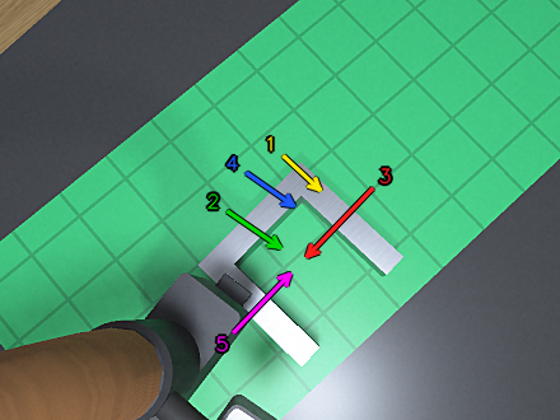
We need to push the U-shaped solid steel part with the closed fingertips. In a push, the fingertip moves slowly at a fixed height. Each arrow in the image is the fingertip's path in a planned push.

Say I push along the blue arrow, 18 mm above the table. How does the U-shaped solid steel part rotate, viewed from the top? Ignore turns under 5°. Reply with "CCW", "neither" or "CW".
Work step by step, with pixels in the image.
The push goes from [247, 173] to [293, 205].
In the image, it goes mostly right.
The center of mass is at [291, 252].
The push's line passes above the center of mass.
Pushing right, above the center of mass, turns it clockwise.
Answer: CW
